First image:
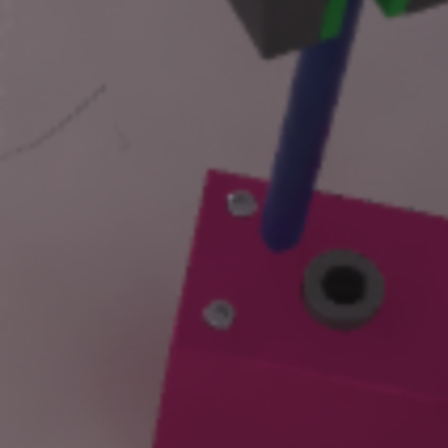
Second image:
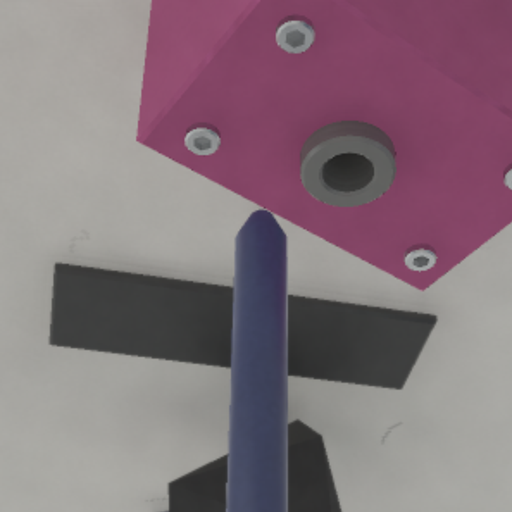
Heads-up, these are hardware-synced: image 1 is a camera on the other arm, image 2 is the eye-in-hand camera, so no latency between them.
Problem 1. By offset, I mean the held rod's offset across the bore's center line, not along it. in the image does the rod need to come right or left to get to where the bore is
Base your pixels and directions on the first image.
right

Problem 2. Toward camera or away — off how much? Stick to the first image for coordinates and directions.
4 mm toward the camera.

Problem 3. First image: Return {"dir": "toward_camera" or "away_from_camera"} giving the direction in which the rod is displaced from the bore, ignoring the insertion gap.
{"dir": "toward_camera"}

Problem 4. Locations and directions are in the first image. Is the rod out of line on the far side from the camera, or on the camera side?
On the camera side, 4 mm.
